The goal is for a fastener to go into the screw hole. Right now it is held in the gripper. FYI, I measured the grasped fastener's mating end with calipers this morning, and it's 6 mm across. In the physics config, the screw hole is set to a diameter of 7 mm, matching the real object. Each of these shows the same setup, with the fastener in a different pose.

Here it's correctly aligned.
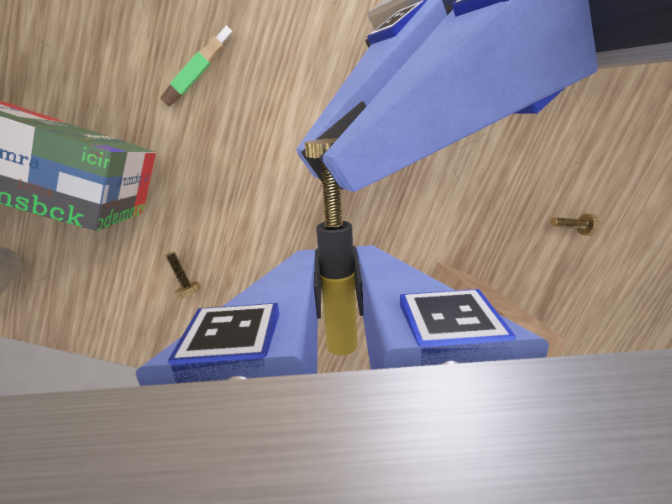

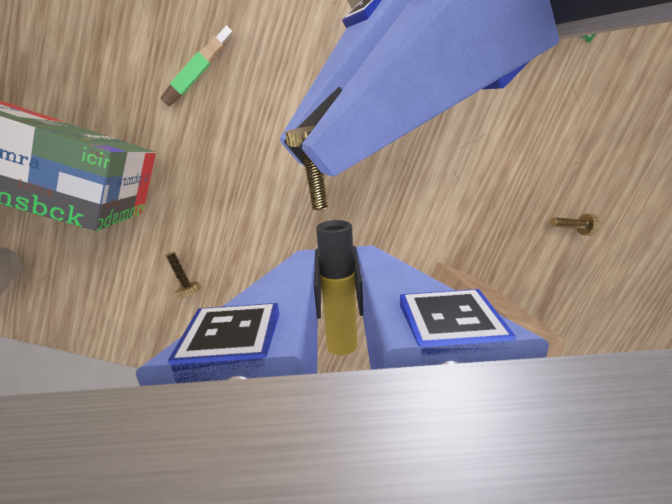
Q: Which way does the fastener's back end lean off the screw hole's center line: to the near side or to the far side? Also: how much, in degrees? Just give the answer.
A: near side, 3°
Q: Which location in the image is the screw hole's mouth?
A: (333,225)
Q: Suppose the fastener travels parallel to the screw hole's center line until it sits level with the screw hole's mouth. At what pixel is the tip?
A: (321,217)

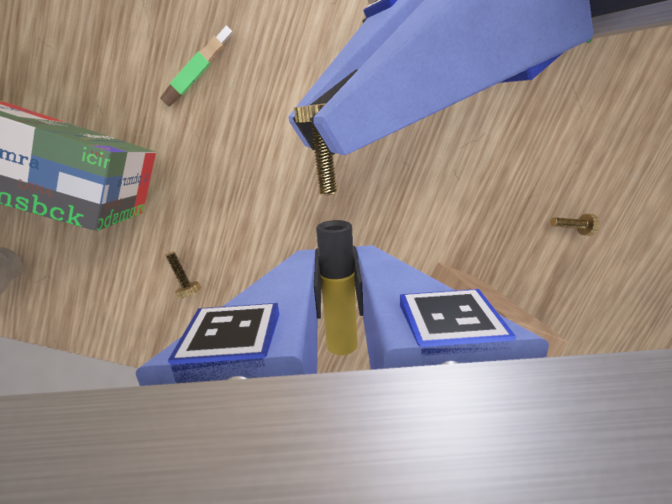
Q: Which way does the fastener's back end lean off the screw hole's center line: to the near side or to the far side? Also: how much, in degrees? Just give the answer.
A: near side, 1°
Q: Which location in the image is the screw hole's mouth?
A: (333,225)
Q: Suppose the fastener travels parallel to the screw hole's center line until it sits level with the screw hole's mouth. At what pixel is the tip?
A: (330,223)

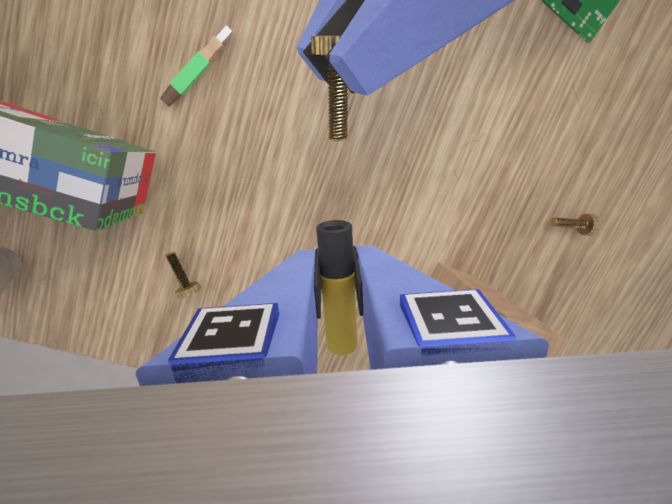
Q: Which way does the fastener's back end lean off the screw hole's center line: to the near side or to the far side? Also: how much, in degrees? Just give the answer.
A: near side, 10°
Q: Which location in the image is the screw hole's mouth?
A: (333,225)
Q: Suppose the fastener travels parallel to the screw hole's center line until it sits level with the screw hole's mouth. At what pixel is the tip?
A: (342,223)

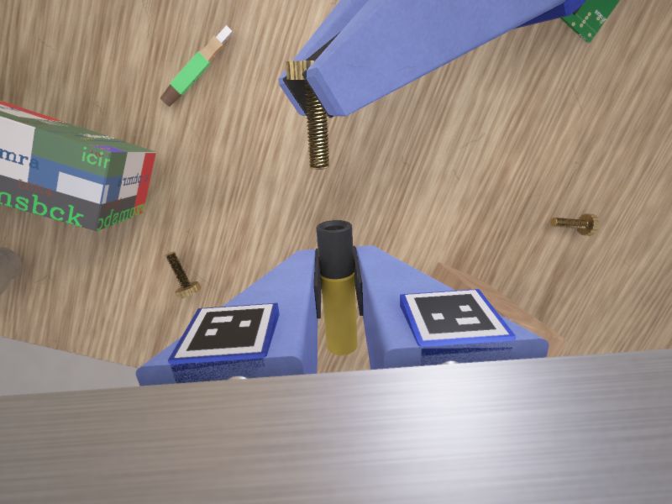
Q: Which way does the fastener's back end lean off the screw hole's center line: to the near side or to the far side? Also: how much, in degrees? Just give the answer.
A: near side, 5°
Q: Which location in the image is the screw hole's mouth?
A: (333,225)
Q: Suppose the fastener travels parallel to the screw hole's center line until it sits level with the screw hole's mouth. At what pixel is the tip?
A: (325,235)

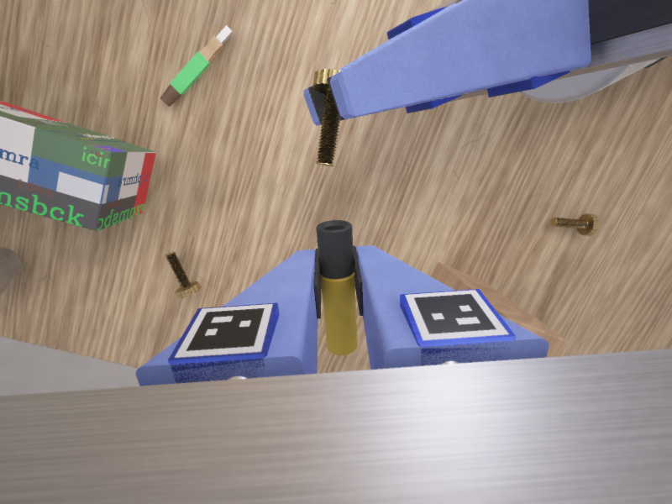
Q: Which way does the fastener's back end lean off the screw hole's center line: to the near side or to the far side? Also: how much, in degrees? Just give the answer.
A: far side, 13°
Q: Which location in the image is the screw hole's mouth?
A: (333,225)
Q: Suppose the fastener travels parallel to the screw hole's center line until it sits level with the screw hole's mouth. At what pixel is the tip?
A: (328,221)

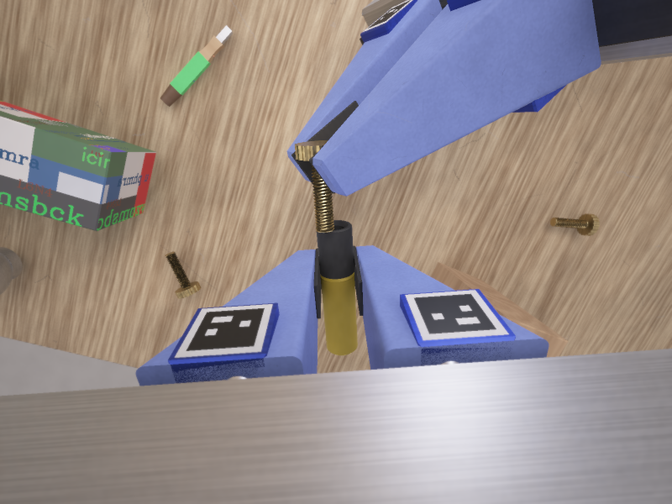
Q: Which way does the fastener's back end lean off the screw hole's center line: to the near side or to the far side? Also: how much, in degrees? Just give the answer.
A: 0°
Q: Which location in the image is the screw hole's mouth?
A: (333,225)
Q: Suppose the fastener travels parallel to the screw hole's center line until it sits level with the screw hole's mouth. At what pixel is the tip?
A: (325,230)

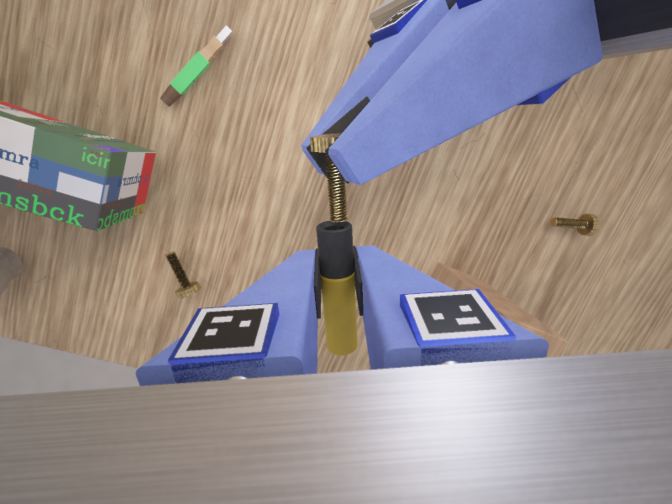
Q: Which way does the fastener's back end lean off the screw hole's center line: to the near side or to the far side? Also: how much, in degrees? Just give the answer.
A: 0°
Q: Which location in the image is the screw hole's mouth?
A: (333,225)
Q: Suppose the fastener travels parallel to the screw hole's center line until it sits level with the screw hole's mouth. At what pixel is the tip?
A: (339,224)
